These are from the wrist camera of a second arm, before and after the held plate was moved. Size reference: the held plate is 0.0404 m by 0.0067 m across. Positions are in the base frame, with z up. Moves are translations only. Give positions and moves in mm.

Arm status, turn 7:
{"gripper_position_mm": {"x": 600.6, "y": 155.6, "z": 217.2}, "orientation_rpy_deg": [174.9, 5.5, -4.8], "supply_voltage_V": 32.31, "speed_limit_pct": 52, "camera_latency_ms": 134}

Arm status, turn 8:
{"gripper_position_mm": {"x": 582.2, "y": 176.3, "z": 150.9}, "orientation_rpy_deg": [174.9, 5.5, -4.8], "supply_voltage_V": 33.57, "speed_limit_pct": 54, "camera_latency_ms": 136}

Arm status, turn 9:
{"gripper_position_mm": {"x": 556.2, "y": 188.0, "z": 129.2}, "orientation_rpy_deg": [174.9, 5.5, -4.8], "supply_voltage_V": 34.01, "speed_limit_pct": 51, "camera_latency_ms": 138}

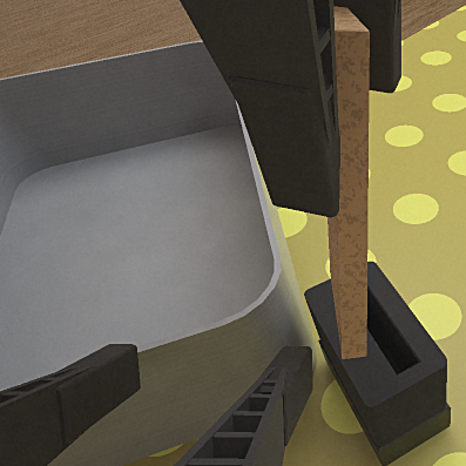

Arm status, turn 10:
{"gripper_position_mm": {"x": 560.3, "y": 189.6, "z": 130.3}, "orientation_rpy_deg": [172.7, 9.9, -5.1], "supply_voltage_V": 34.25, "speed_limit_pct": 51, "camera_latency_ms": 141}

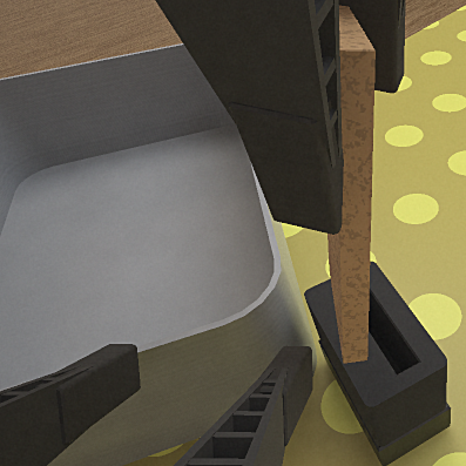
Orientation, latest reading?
[172.7, 9.9, -5.1]

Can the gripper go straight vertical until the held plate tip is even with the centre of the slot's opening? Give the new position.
{"x": 560.3, "y": 189.6, "z": 106.5}

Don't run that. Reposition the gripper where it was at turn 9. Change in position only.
{"x": -4.1, "y": -1.6, "z": -1.1}
